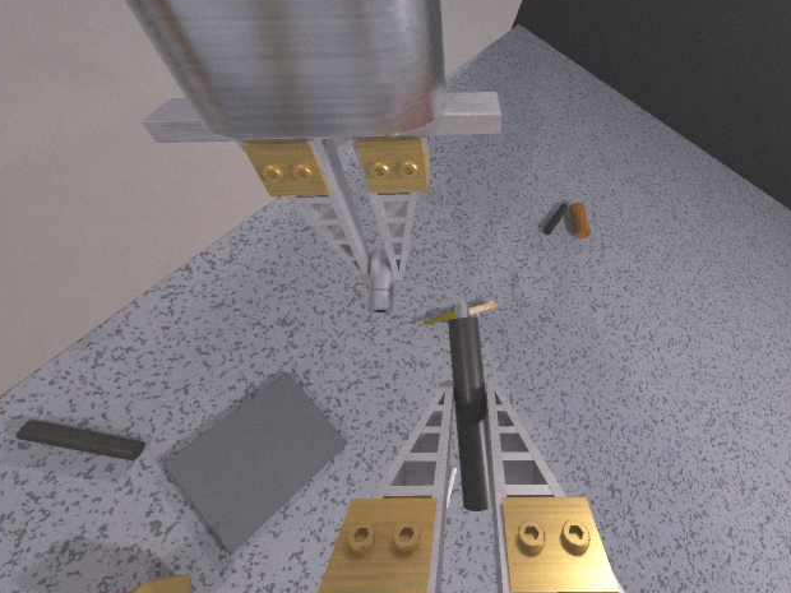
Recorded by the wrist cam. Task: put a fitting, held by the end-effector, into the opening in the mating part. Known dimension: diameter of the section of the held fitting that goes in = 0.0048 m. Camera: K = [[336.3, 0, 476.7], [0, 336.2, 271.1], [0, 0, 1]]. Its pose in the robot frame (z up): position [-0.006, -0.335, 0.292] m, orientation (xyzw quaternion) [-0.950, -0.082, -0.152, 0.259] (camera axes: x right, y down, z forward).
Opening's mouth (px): (380, 311)
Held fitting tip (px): (461, 301)
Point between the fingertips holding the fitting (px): (469, 390)
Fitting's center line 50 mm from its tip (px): (475, 456)
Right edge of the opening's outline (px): (387, 310)
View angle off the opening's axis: 79 degrees
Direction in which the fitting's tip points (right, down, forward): [-0.10, -0.97, 0.22]
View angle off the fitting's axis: 82 degrees
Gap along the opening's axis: 0.3 mm
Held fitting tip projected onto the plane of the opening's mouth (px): (461, 300)

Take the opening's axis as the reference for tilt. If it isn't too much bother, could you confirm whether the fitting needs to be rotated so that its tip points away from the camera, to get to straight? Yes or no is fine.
Yes

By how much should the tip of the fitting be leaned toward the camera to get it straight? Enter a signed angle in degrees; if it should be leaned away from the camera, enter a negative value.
-4°

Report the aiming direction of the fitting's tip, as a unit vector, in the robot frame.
[-0.27, 0.93, 0.24]

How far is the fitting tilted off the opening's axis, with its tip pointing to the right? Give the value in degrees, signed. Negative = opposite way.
-4

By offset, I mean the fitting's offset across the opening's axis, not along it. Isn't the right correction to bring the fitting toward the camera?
No

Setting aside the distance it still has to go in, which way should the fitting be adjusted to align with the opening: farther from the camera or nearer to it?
Farther

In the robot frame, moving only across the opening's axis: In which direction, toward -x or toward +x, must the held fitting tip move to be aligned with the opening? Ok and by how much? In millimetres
-x, 25.8 mm
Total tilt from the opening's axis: 5 degrees
